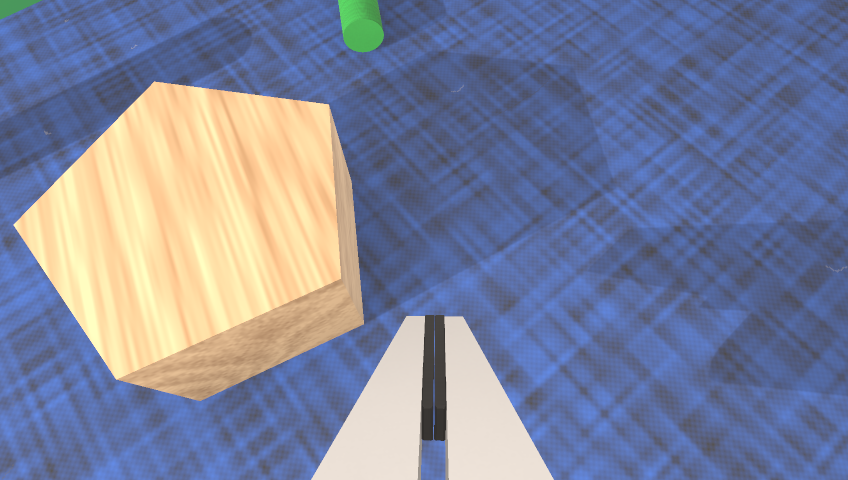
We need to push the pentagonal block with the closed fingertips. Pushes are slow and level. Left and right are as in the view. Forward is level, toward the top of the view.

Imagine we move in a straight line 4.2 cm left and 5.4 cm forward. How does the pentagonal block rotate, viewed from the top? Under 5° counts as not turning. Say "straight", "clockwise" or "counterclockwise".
counterclockwise

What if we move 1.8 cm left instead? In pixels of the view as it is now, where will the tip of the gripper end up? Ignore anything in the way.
(360, 330)

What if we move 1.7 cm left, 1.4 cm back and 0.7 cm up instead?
(358, 383)
